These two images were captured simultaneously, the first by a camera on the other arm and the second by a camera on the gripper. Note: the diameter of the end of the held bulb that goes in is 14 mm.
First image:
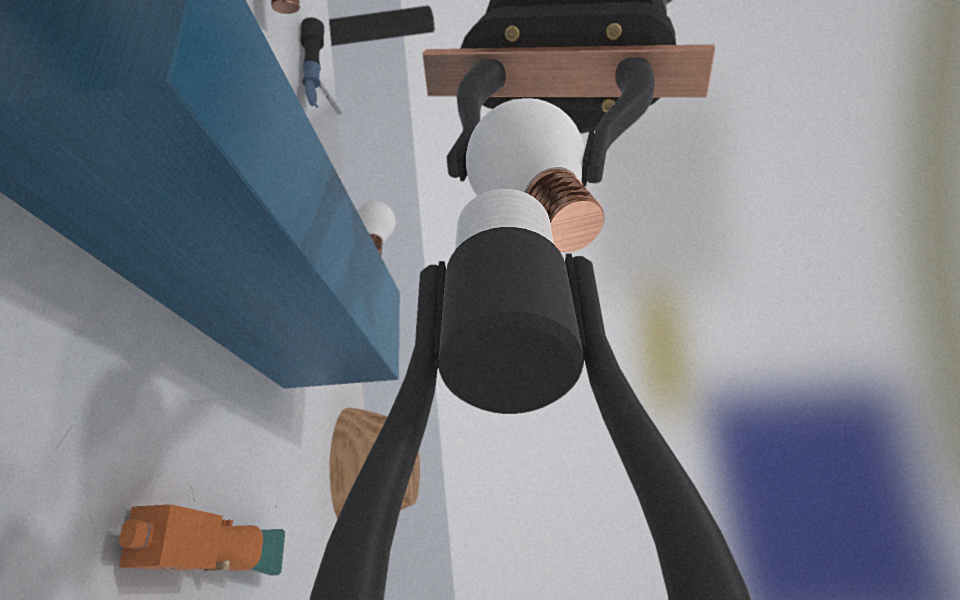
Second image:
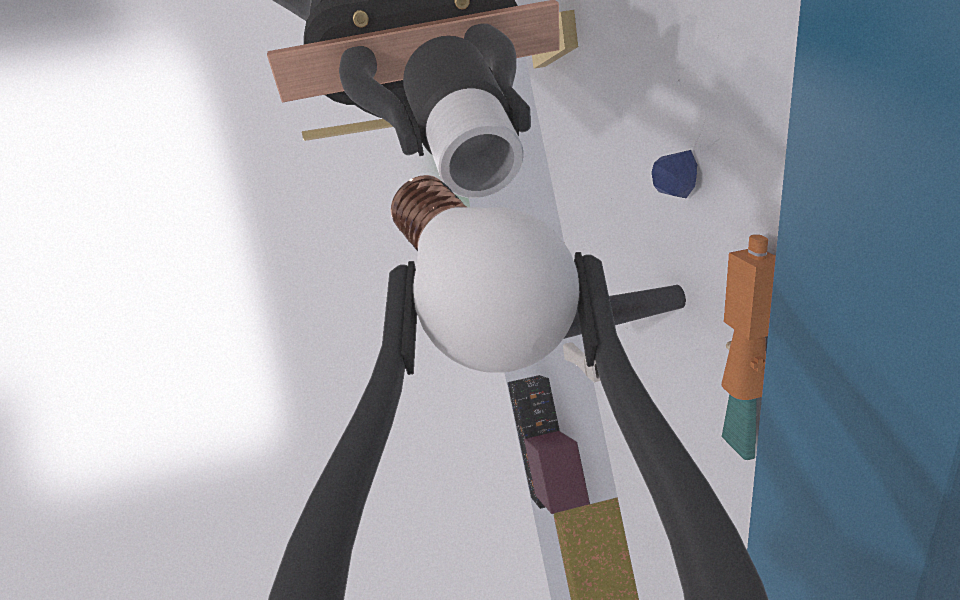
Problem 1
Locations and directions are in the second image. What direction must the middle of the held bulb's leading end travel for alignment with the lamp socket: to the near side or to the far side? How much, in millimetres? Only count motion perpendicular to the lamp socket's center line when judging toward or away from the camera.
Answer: 0.5 mm to the near side
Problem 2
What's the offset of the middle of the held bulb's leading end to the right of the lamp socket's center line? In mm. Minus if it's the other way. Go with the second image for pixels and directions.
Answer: -15.8
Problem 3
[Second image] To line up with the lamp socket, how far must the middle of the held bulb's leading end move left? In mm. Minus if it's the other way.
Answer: -15.8
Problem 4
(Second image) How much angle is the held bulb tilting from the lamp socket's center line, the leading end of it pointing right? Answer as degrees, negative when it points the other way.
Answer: -17
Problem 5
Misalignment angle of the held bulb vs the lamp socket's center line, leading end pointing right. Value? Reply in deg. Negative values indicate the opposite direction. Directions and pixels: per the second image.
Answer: -17
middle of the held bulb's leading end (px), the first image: [575, 227]
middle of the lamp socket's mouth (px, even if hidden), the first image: [503, 229]
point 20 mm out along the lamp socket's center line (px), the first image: [500, 182]
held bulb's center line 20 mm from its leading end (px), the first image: [541, 182]
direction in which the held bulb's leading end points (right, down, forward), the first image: [0.27, 0.62, -0.73]
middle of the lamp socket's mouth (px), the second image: [482, 163]
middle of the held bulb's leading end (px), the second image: [418, 202]
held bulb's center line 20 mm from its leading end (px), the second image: [464, 254]
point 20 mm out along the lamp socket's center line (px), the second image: [507, 222]
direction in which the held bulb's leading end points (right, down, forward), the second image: [-0.50, -0.61, 0.62]
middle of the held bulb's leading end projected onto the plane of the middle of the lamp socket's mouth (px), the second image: [415, 190]
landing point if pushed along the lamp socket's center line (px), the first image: [578, 238]
